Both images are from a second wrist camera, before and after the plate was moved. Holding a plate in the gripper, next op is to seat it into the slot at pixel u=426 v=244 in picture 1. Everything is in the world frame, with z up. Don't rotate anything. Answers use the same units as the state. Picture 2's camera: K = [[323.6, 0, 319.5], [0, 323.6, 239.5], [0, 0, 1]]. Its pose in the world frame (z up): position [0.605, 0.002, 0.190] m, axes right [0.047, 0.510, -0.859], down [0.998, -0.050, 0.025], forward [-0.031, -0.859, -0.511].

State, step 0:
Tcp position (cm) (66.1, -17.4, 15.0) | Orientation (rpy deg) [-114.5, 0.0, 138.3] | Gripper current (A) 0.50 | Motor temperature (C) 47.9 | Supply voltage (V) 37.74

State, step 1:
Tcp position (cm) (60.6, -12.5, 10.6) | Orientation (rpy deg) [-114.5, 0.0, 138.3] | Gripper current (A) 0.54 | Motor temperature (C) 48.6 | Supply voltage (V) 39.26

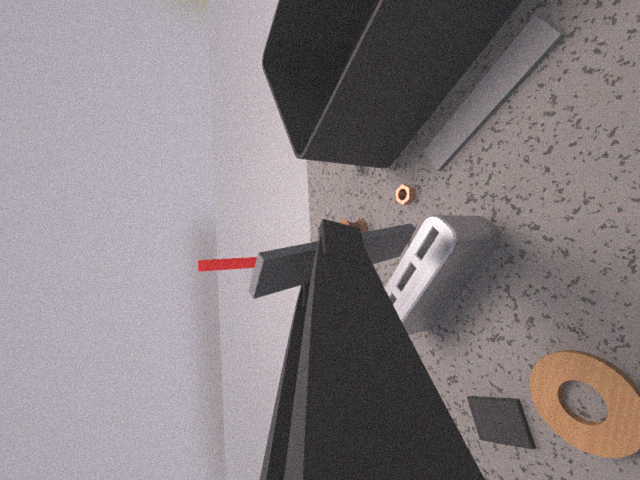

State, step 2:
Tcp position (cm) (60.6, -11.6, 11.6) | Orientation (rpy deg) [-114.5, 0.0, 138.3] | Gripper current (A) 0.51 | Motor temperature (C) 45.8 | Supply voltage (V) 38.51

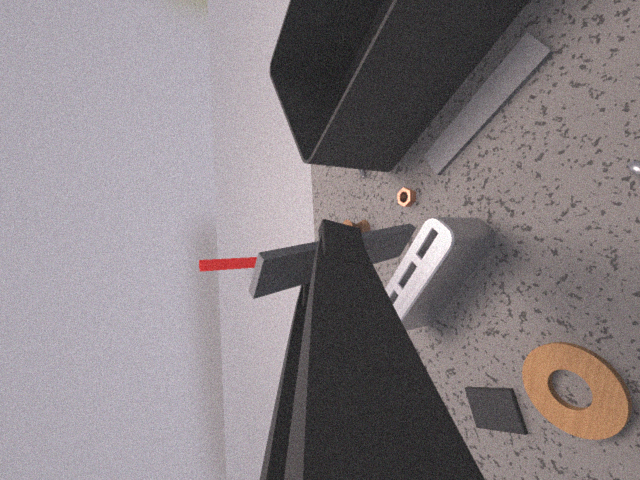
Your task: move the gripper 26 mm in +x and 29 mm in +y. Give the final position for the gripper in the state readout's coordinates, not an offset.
(63.2, -8.7, 11.6)
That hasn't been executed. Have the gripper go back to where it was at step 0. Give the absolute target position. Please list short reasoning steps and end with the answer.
Now at (60.6, -11.6, 11.6)
Move by (5.5, -5.8, 3.4)
x: 60.6 + 5.5 = 66.1
y: -11.6 - 5.8 = -17.4
z: 11.6 + 3.4 = 15.0
Answer: (66.1, -17.4, 15.0)
